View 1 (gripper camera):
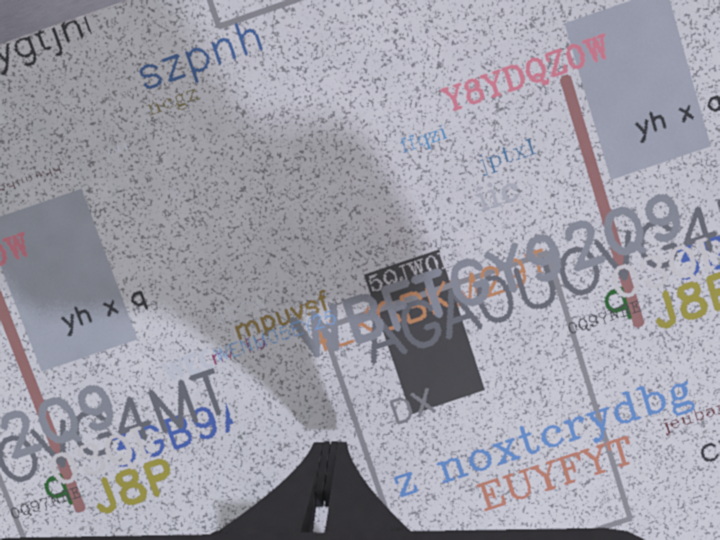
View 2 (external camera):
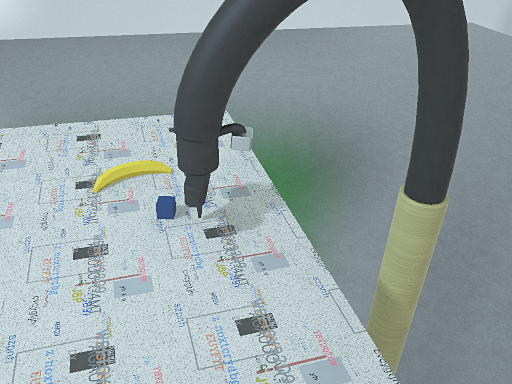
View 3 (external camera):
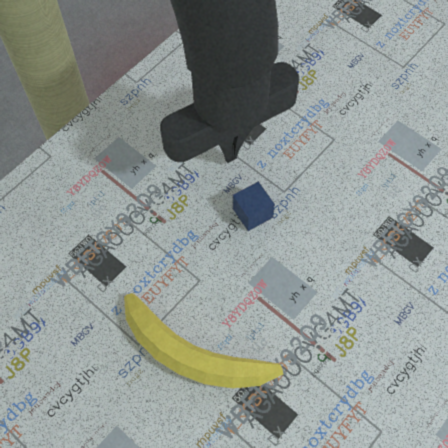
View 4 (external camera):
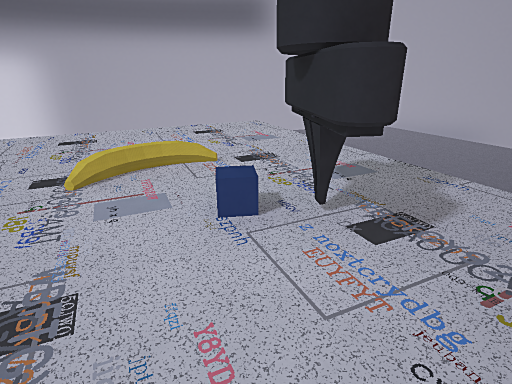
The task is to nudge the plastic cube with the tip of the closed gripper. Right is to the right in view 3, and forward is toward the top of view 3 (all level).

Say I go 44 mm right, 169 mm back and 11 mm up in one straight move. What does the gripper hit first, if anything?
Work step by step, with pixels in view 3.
Path of the gripper's tip: (231, 160) to (281, 317)
Height above the table: 6 mm to 17 mm
After 43 mm, a finger hits the plastic cube at (237, 192).
Answer: The plastic cube
